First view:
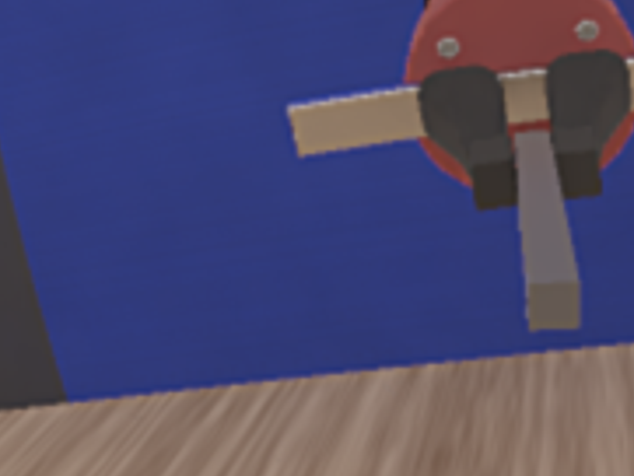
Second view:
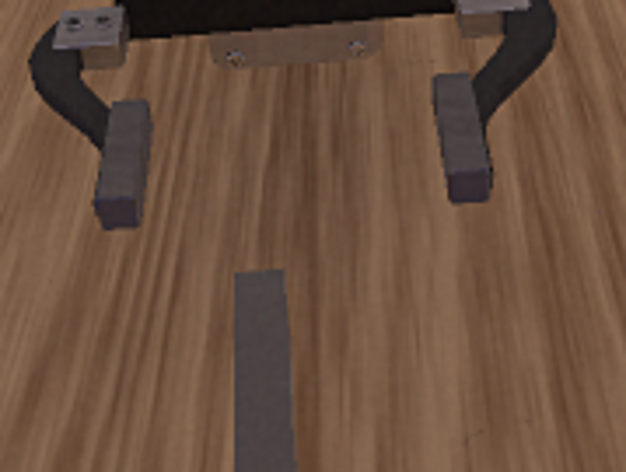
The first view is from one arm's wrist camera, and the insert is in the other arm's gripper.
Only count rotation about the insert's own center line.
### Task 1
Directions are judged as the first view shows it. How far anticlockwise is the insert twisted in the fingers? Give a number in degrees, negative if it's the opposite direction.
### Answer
-5.1
